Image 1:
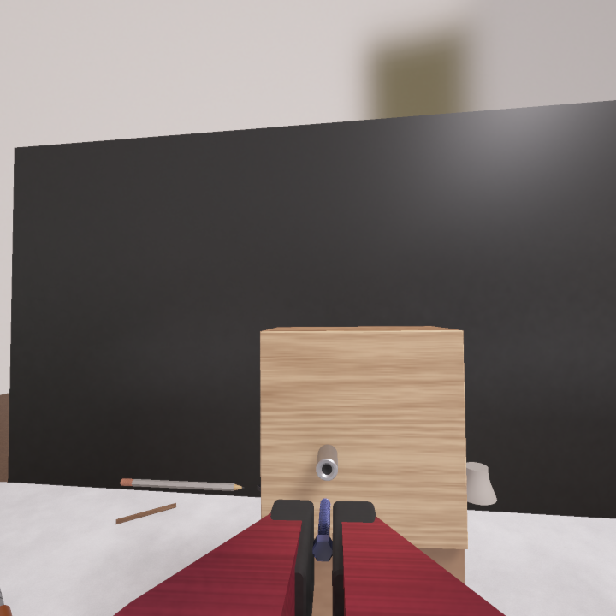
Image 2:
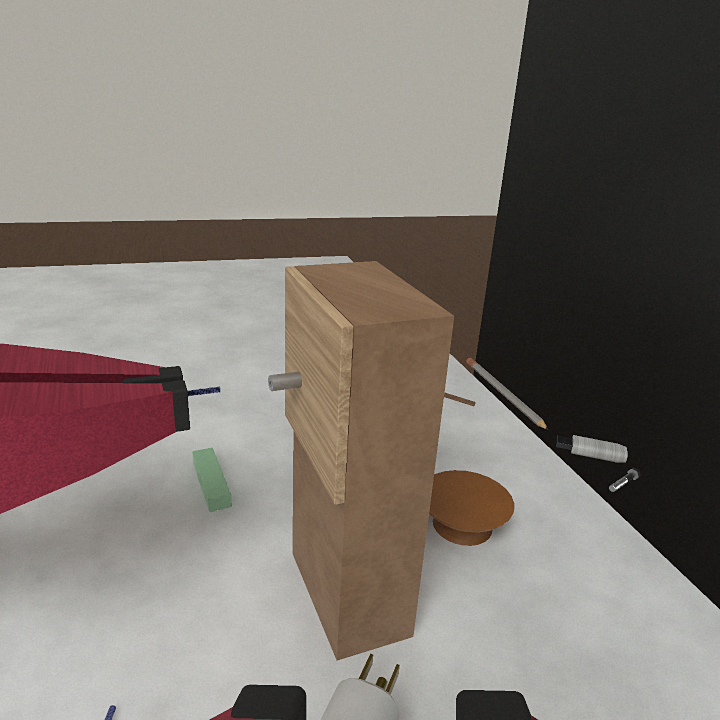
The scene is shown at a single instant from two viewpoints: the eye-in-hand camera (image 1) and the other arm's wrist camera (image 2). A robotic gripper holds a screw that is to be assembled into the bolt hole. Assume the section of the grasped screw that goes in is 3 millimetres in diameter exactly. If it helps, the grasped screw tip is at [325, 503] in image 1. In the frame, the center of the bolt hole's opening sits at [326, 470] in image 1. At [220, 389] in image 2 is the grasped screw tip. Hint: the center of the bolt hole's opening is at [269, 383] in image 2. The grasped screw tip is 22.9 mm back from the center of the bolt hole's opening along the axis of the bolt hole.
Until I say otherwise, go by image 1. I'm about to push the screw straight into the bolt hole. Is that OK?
Yes. It's lined up and straight, so push it straight in.
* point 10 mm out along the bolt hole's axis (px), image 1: [326, 483]
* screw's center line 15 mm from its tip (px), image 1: [323, 534]
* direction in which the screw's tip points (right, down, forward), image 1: [0.06, 0.04, 1.00]
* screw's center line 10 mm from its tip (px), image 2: [197, 392]
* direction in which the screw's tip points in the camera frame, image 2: [0.93, -0.11, 0.36]
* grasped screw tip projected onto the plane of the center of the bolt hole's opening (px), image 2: [269, 382]
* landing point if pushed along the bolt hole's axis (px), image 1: [327, 469]
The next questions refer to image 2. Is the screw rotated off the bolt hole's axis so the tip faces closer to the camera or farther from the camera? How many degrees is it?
0°
